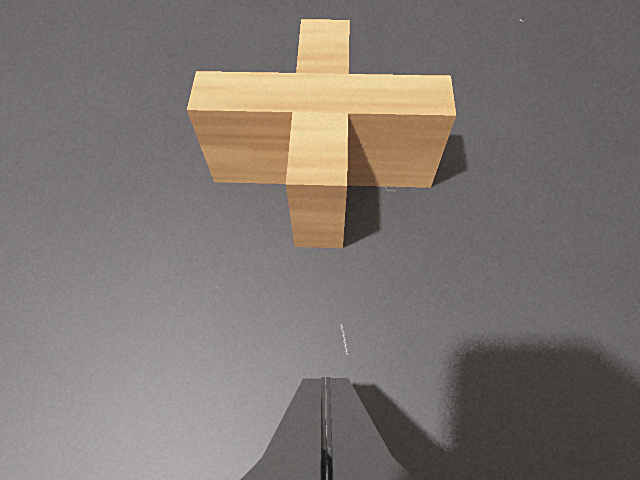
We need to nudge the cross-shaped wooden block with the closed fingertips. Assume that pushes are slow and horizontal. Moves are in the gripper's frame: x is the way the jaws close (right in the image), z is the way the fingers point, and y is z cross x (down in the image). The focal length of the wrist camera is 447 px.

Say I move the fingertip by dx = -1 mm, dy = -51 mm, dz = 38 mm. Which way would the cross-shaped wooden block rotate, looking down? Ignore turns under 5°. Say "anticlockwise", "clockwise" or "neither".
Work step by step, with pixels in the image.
The push goes from [326, 415] to [319, 176].
In the image, it goes mostly up.
The center of mass is at [321, 133].
The push's line passes through the center of mass.
Pushing up, through the center of mass, slides it with almost no turn.
Answer: neither
